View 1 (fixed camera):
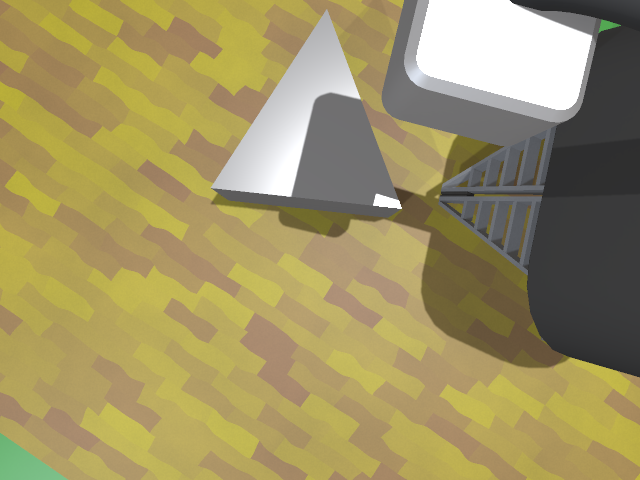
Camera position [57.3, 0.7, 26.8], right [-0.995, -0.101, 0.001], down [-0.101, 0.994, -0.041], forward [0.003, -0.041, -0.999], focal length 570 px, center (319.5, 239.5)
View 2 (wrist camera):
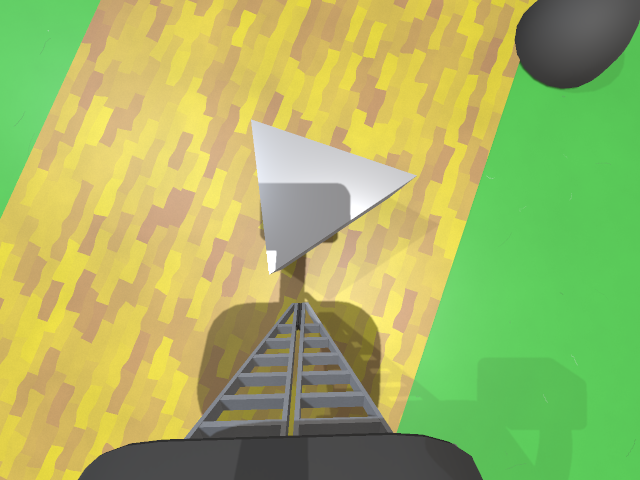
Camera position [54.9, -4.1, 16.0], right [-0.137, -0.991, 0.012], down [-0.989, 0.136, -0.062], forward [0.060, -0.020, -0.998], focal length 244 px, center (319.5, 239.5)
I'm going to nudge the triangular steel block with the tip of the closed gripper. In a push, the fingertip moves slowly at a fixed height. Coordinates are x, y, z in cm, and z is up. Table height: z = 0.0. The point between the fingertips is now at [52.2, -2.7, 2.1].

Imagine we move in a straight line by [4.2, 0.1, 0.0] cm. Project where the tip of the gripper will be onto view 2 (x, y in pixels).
[288, 232]

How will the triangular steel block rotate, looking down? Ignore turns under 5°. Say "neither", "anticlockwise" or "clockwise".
clockwise
